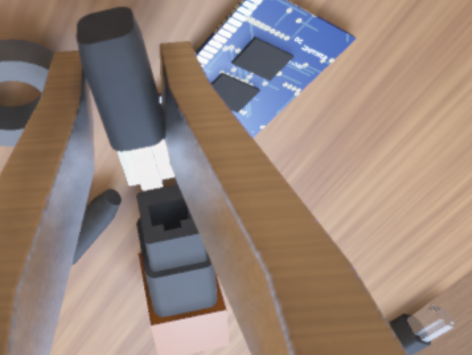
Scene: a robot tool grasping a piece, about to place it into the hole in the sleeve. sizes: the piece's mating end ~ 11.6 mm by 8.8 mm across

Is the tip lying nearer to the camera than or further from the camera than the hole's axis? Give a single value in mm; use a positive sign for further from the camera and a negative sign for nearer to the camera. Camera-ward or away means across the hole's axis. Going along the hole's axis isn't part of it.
-9.0

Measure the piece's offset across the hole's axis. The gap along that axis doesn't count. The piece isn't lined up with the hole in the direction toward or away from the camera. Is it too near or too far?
Too near

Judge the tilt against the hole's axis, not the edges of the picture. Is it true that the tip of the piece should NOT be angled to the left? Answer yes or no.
no

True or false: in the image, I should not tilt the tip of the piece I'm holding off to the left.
False

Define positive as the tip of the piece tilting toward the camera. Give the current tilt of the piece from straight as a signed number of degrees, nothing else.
5

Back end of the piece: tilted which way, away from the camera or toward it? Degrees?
Away from the camera, 5°
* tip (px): (150, 171)
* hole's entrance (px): (169, 212)
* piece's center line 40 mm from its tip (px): (112, 49)
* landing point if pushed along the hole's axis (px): (163, 241)
